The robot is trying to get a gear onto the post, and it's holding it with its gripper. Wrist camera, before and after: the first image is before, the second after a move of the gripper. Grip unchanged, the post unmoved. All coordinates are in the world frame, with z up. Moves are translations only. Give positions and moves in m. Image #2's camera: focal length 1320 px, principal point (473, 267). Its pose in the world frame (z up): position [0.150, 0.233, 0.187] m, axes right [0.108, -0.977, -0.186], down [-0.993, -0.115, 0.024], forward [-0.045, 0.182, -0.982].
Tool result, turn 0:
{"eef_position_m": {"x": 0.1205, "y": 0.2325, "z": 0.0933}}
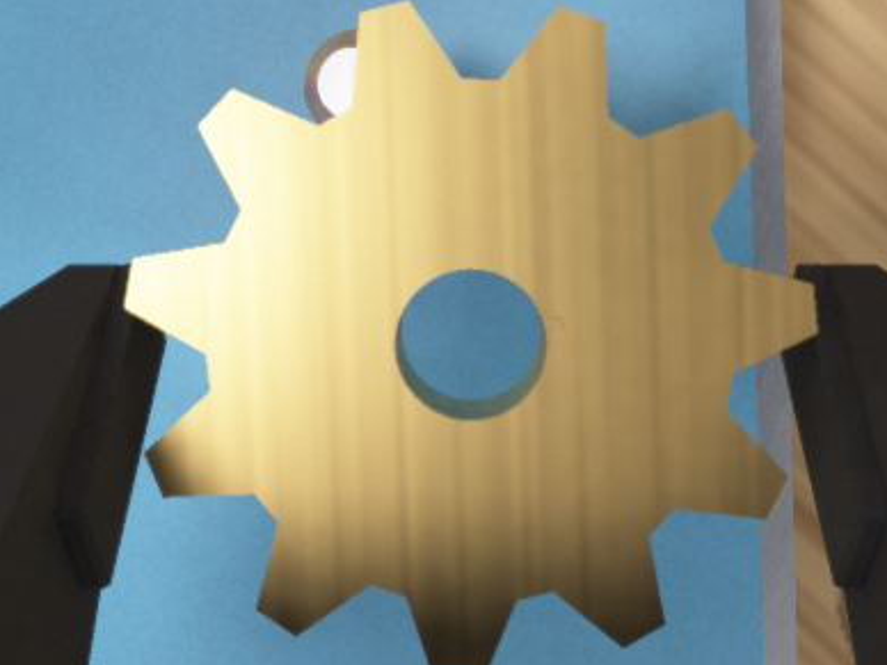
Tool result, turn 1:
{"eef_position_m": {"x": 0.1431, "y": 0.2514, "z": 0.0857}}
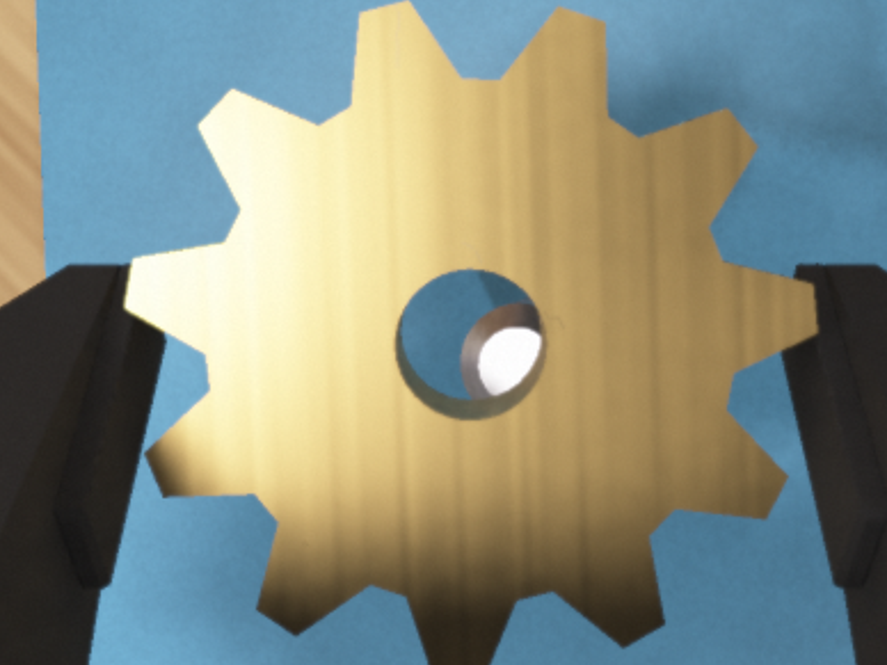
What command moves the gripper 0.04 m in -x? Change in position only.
{"x": -0.0400, "y": 0.0000, "z": 0.0000}
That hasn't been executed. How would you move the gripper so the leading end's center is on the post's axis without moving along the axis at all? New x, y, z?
{"x": 0.1400, "y": 0.2484, "z": 0.0857}
